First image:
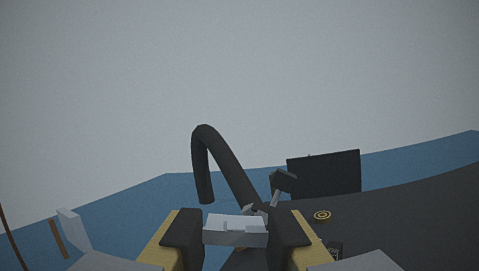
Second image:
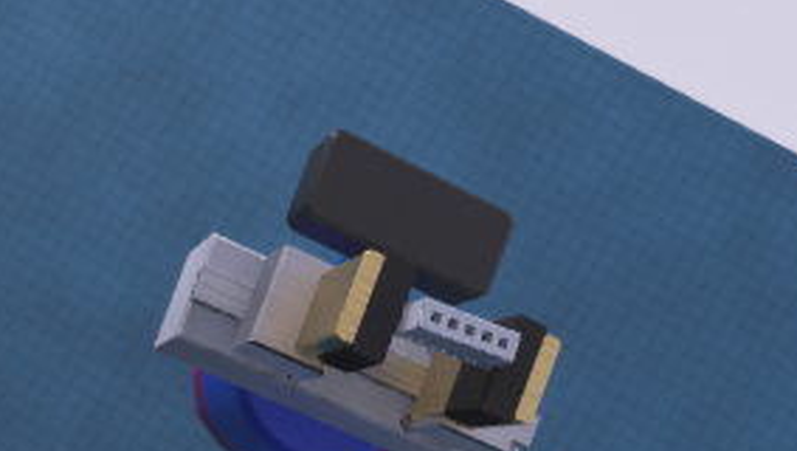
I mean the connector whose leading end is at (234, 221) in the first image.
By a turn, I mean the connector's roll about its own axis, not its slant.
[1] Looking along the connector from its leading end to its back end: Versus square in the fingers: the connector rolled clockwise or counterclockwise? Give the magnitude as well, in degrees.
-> Counterclockwise, 4 deg
